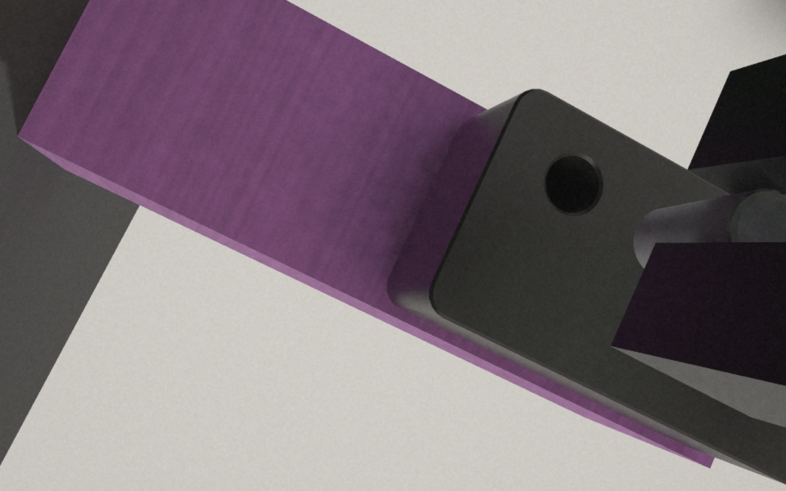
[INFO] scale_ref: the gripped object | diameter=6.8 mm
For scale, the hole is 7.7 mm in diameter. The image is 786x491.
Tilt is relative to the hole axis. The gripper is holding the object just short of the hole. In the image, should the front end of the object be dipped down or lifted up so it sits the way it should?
up
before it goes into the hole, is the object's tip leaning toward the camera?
no
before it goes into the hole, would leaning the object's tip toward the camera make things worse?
no
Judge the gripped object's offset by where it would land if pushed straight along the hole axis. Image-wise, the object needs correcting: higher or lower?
Higher
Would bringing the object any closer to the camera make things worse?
Yes
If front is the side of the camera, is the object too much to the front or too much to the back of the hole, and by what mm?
Too much to the front, 6 mm.
